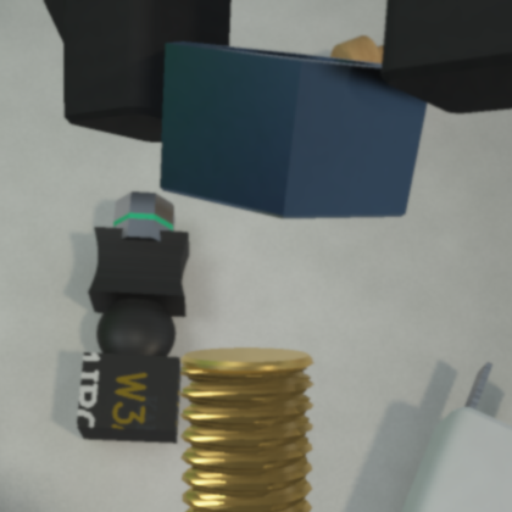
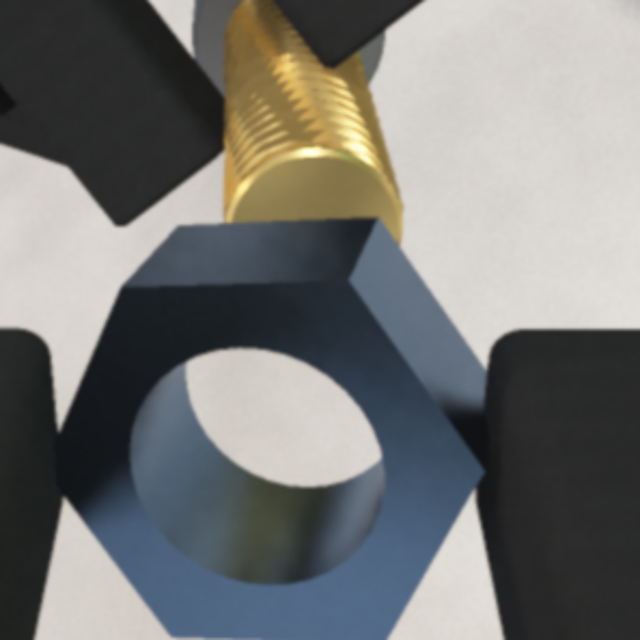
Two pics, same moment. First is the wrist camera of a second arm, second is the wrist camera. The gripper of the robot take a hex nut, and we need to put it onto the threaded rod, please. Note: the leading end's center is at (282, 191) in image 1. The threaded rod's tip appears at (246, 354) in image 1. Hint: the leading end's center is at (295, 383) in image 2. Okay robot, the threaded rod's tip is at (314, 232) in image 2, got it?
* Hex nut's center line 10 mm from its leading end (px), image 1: (297, 58)
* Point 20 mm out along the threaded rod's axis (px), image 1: (246, 108)
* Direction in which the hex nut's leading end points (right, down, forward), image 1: [-0.10, 0.87, 0.48]
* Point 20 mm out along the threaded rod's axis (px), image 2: (338, 411)
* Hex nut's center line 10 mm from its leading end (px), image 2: (255, 468)
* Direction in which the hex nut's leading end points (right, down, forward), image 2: [0.22, -0.29, 0.93]
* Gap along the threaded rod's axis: 13.6 mm
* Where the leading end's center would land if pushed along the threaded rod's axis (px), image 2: (285, 267)
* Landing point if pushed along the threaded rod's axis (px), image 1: (280, 353)

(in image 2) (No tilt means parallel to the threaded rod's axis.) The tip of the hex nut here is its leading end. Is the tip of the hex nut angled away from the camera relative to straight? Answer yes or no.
yes

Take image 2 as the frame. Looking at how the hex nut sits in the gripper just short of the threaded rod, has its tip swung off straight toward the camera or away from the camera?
Its tip has swung 10° away from the camera.

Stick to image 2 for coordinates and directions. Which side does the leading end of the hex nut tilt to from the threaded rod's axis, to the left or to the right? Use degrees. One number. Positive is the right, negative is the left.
+13

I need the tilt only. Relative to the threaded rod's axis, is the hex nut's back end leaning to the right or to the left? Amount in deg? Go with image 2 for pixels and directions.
Left, 13°

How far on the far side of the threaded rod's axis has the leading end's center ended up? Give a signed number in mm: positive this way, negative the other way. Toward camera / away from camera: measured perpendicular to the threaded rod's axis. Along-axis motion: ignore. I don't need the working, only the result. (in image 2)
+2.3

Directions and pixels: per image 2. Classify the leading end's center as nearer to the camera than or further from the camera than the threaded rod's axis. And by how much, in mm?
Further, 2.3 mm
